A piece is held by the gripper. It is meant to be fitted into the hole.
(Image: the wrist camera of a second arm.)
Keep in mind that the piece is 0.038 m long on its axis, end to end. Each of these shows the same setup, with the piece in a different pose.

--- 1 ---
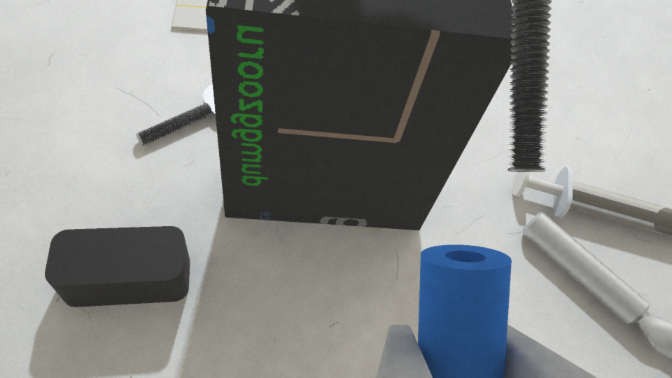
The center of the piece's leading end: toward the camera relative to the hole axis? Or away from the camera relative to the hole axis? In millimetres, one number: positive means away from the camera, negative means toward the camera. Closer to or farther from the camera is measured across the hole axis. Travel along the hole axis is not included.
2.4
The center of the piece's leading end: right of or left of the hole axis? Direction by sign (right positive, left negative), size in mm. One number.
7.2
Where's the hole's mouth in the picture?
(465, 256)
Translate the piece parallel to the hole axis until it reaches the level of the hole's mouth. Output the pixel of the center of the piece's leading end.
(520, 256)

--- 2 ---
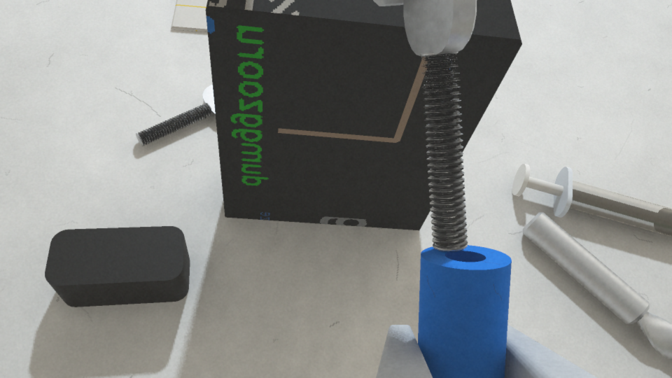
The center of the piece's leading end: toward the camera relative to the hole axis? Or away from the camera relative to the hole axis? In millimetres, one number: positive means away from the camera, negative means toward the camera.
1.9
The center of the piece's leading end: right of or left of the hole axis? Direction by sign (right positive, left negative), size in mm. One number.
-2.1
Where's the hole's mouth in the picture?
(465, 256)
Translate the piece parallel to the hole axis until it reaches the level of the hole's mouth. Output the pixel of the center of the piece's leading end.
(449, 251)

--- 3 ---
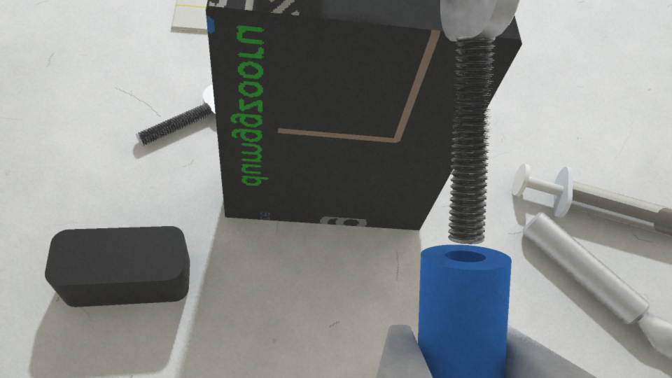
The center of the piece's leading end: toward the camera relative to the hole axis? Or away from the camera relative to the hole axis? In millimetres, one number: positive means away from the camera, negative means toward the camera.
0.0
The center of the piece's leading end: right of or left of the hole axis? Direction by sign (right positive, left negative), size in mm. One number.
0.0
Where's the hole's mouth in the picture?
(465, 256)
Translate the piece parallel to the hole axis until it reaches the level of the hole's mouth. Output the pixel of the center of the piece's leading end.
(465, 256)

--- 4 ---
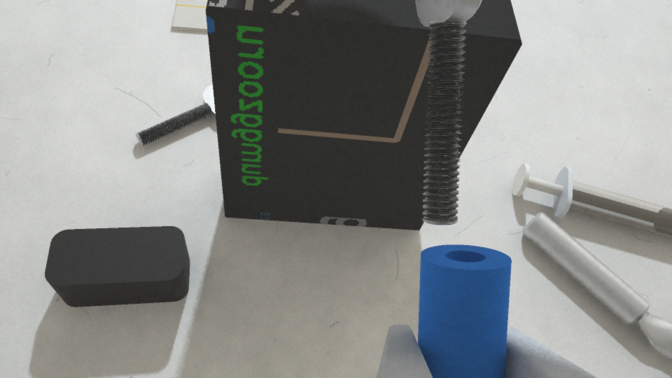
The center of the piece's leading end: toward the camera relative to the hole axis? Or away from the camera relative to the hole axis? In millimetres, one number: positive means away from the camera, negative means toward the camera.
1.1
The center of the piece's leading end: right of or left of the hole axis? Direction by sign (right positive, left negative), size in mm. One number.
-3.6
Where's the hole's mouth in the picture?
(465, 256)
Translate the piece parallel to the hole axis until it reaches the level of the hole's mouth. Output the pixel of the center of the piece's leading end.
(438, 252)

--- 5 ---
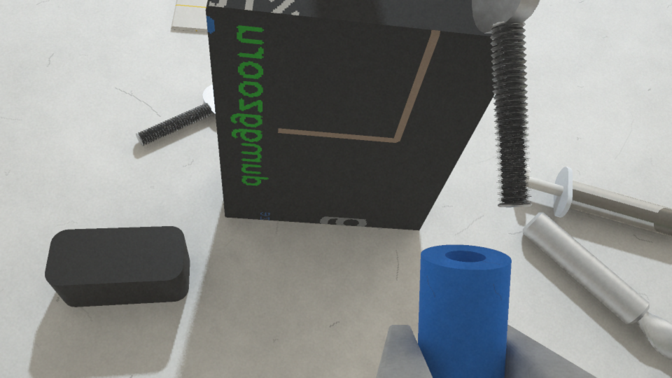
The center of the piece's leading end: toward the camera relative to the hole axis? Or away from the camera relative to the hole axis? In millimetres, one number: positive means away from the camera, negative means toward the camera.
8.9
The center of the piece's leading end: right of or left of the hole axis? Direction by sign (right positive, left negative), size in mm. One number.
6.3
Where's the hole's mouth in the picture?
(465, 256)
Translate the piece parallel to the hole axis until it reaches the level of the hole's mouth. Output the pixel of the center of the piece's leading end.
(512, 243)

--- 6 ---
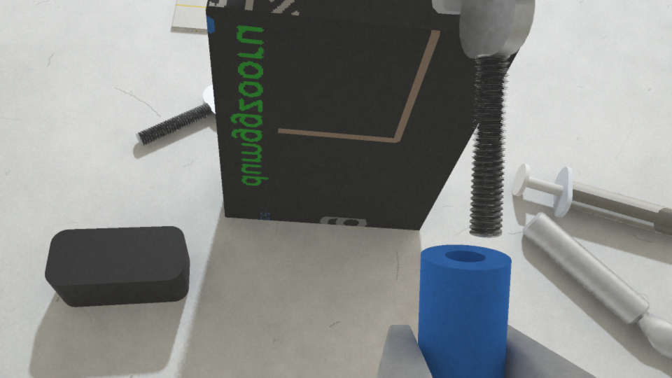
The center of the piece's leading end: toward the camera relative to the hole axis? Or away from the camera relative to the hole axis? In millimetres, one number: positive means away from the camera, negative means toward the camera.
9.7
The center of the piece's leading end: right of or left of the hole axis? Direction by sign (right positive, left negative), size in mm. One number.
2.6
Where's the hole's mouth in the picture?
(465, 256)
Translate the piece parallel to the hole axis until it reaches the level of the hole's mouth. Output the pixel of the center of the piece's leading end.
(485, 240)
